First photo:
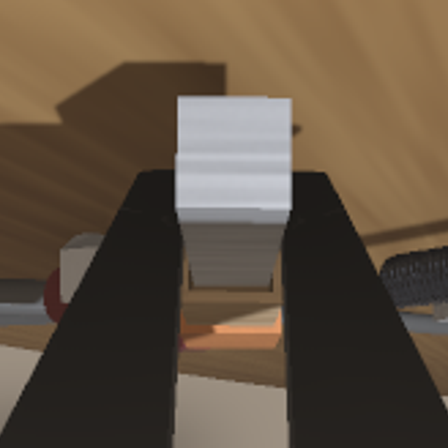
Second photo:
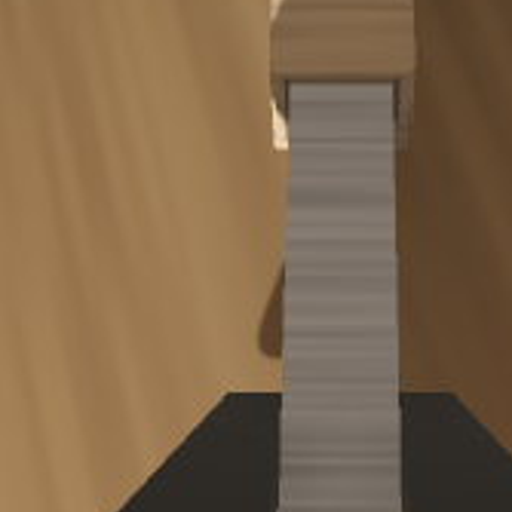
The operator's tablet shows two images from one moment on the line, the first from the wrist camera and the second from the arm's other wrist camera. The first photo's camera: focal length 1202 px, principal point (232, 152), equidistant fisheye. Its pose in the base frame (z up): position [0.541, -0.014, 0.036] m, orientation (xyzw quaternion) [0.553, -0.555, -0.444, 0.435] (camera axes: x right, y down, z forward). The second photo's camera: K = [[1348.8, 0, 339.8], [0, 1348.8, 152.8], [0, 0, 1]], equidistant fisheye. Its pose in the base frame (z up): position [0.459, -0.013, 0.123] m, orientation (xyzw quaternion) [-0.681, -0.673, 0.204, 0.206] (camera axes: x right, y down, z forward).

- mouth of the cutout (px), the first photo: (230, 249)
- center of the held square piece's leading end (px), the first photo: (231, 248)
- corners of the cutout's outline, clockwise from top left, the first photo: (189, 207), (273, 207), (273, 291), (187, 291)
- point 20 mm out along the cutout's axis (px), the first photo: (230, 224)
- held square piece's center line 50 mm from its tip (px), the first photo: (233, 168)
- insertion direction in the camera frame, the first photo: [0.00, 0.23, 0.97]
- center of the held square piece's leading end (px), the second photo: (341, 113)
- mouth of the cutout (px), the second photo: (342, 111)
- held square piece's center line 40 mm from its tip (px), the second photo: (340, 490)
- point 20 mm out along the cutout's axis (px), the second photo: (342, 286)
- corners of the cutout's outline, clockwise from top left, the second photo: (283, 77), (400, 77), (396, 143), (287, 143)
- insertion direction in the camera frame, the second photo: [0.00, -0.83, 0.55]
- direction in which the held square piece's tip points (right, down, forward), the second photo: [0.00, -0.83, 0.55]
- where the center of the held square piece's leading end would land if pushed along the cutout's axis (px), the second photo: (341, 112)
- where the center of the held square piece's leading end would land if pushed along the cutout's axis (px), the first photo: (231, 248)
